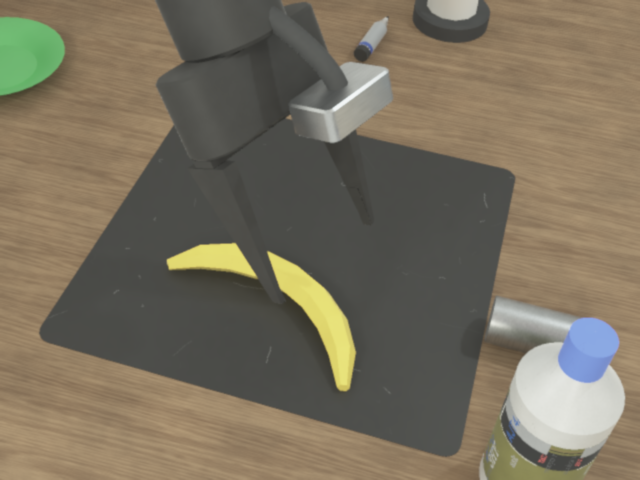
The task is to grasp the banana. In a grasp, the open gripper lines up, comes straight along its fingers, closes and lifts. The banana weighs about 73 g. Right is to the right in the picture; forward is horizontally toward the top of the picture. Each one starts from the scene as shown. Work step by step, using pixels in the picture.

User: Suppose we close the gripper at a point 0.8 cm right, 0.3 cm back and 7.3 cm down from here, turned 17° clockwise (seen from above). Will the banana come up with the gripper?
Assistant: Open fingertips: (278, 350) and (381, 298)
Their height above the table: 1.1 cm
Way in: clear.
The fingers overlap it by 1.6 cm from their tips.
Width at the pads: 2.5 cm
Once gripped, the pads press on it head-on.
Weight: about 73 g
Center of mass: (282, 289)
The pads can hold that.
Answer: Yes

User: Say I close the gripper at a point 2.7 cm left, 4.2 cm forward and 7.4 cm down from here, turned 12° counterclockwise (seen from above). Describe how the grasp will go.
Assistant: Open fingertips: (259, 321) and (317, 242)
Their height above the table: 1.0 cm
Way in: clear.
The fingers overlap it by 1.7 cm from their tips.
Width at the pads: 2.7 cm
Once gripped, the pads press on it about 20° from head-on.
Weight: about 73 g
Center of mass: (282, 289)
The pads can hold that.
Answer: It's held firmly, and lifts cleanly.
